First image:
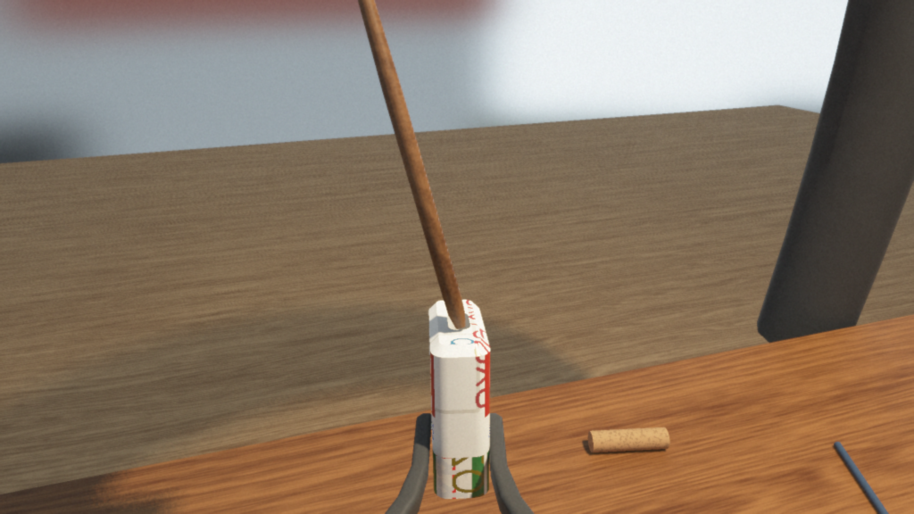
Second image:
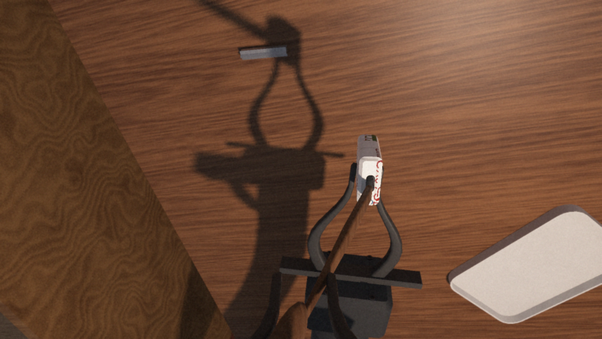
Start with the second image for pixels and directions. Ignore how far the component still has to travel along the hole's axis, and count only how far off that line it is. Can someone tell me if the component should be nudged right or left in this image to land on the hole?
It should be nudged right.
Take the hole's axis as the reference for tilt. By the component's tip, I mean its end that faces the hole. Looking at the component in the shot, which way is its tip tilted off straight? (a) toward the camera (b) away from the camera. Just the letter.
b
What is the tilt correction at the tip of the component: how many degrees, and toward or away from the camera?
7.8° toward the camera
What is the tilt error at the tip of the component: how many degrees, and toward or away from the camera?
7.8° away from the camera
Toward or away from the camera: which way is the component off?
Away from the camera
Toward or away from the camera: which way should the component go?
Toward the camera
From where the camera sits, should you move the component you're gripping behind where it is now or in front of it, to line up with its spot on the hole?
In front
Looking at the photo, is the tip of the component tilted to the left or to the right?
To the right.
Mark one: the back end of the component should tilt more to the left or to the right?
right
